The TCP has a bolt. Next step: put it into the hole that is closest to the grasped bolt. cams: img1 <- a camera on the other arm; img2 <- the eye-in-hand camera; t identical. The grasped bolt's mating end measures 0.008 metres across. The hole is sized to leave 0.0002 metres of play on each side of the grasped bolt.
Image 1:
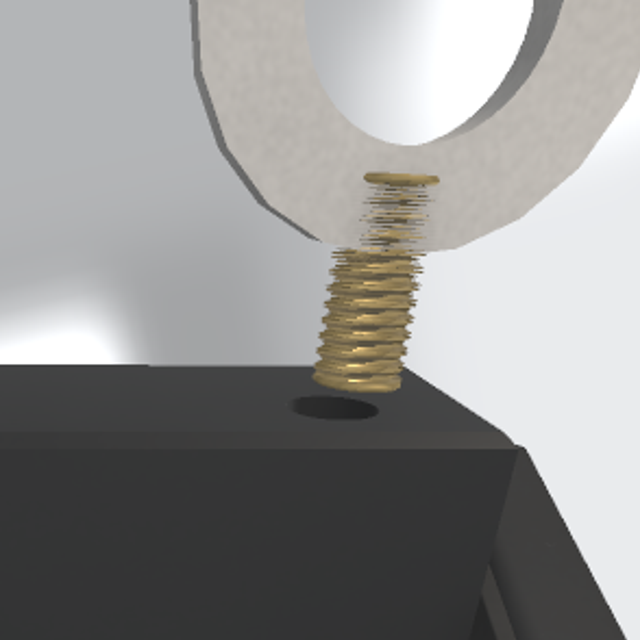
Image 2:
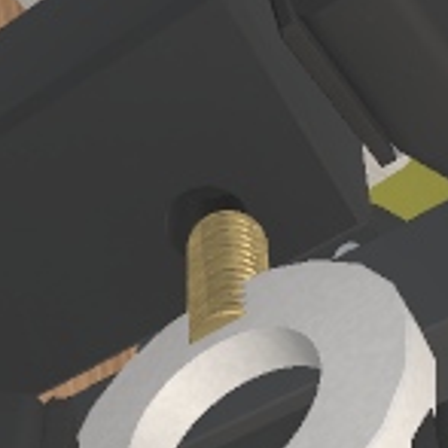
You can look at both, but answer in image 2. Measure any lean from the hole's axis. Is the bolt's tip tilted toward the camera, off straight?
No.
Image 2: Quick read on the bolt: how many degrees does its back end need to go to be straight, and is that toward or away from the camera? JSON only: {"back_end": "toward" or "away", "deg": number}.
{"back_end": "away", "deg": 2}
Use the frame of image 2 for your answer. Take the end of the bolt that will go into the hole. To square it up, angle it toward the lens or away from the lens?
Toward the lens
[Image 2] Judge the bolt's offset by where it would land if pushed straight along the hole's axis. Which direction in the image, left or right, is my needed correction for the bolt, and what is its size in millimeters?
Left, 1.9 mm
